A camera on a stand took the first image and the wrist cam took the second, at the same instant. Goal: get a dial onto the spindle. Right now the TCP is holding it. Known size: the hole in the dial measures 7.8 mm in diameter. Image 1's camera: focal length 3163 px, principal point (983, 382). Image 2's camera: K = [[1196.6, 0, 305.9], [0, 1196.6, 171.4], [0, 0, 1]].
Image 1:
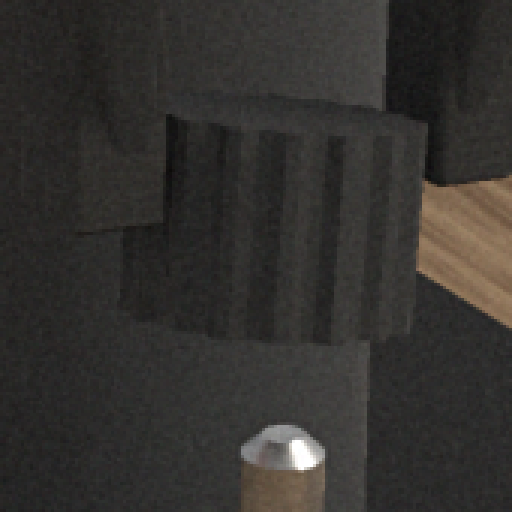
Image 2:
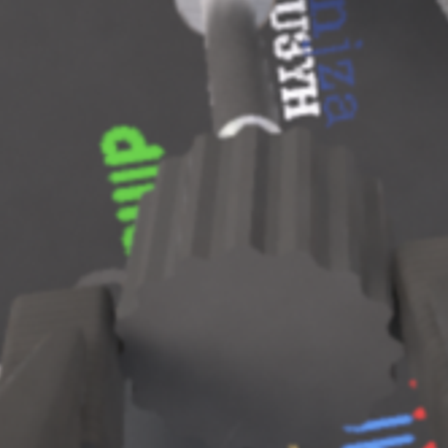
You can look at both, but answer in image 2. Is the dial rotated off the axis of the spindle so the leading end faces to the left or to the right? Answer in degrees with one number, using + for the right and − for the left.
7
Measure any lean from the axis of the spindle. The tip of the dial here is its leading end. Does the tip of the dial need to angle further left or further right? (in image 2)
Further left
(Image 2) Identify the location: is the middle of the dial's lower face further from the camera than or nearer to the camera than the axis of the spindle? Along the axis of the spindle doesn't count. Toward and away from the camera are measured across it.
further
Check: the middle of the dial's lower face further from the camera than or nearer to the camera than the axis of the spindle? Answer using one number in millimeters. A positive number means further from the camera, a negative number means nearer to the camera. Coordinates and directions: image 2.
3.5
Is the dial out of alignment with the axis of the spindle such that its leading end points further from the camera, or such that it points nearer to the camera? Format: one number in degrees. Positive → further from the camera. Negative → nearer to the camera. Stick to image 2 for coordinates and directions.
-9
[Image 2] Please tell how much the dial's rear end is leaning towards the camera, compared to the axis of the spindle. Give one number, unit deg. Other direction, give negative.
-9
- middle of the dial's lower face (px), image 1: (266, 316)
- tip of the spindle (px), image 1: (283, 433)
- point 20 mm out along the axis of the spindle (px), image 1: (290, 225)
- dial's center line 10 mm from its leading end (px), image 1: (274, 205)
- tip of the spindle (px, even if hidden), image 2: (251, 155)
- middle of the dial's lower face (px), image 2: (264, 229)
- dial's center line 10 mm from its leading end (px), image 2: (261, 295)
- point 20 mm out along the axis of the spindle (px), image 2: (266, 248)
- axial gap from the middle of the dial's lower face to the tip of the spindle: 10.1 mm
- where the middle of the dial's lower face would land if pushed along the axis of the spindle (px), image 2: (257, 184)
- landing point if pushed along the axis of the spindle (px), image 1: (263, 419)
